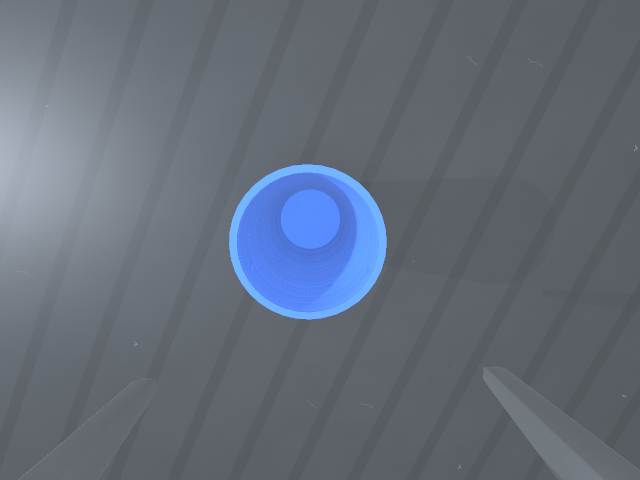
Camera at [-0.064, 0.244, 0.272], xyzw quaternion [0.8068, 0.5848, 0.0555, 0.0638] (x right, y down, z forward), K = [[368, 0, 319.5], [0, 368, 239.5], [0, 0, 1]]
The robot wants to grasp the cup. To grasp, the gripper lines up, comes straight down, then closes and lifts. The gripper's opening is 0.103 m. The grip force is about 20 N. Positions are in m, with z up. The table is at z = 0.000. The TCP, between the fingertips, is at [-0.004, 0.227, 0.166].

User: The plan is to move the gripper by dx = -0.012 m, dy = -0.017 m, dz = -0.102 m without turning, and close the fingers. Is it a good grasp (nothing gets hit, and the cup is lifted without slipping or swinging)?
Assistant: No.
